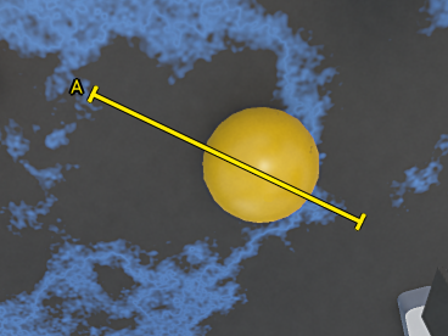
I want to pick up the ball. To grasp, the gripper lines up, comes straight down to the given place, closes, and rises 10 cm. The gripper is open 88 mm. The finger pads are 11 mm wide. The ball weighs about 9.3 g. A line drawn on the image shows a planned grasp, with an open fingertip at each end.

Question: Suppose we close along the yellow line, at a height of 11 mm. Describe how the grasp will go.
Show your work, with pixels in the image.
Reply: Open fingertips: [92, 94] and [360, 221]
Way in: clear.
The fingers overlap it by 20 mm from their tips.
Width at the pads: 30 mm
Once gripped, the pads press on it head-on.
Weight: about 9.3 g
Center of mass: [260, 164], 5 mm horizontally from the middle of where it's gripped
The pads can hold that.
Answer: It's held firmly, and lifts cleanly.
